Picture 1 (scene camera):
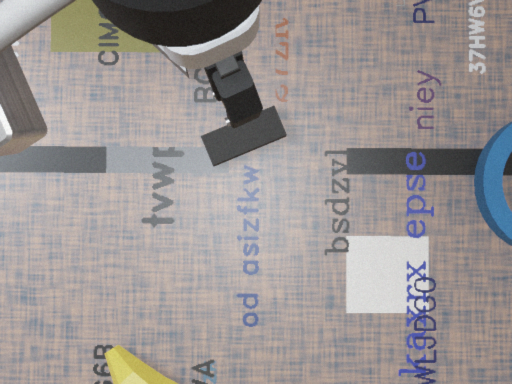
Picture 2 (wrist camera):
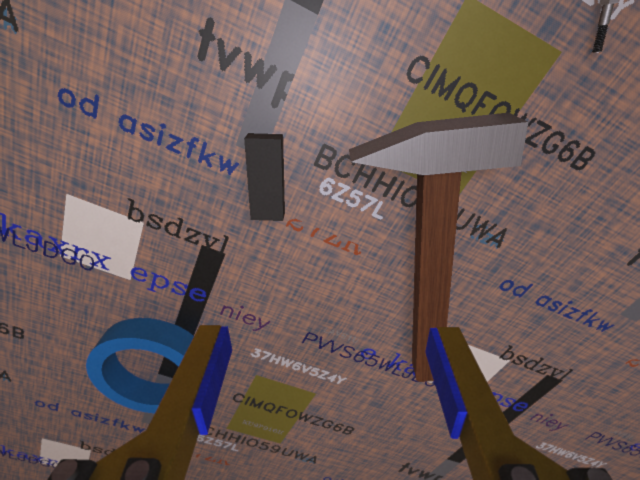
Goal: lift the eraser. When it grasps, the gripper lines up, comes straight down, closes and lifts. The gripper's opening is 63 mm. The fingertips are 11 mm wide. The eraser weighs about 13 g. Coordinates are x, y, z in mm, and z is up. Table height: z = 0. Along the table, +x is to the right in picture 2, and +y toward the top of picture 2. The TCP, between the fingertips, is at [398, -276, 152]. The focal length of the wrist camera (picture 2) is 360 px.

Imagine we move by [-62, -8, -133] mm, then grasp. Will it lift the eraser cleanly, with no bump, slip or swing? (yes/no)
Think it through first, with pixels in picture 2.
Open fingertips: [185, 193] and [281, 193]
Their height above the table: 19 mm
Way in: clear.
Between the pads: nothing. They close 6 mm short of it.
Answer: no

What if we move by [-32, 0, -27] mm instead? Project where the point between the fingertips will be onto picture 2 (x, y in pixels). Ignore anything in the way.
[246, 285]

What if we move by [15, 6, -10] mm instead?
[373, 304]

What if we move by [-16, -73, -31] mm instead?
[294, 396]

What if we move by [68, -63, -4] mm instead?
[490, 442]

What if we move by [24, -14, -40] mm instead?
[383, 293]

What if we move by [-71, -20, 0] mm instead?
[125, 375]

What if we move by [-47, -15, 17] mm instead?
[173, 413]

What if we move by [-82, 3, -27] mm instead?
[115, 275]
